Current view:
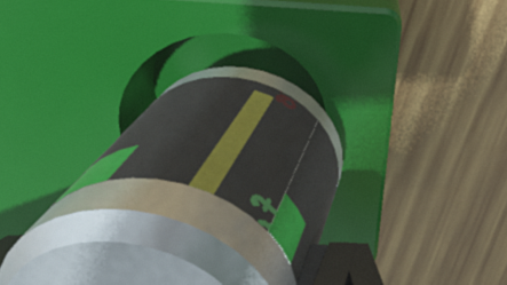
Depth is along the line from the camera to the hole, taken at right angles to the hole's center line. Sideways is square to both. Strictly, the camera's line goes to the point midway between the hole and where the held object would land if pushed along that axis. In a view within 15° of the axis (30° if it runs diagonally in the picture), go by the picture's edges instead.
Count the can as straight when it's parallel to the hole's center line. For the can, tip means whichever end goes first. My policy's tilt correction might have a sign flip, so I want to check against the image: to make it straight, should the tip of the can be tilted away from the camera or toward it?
The tip should be tilted away from the camera.

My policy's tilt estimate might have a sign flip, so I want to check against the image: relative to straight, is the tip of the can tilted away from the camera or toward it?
The tip is tilted toward the camera.

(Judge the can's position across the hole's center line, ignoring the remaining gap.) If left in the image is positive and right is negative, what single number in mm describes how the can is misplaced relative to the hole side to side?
-5 mm

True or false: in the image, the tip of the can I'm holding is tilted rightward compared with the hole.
True

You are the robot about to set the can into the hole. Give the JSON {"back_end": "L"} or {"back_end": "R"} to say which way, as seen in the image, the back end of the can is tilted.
{"back_end": "L"}
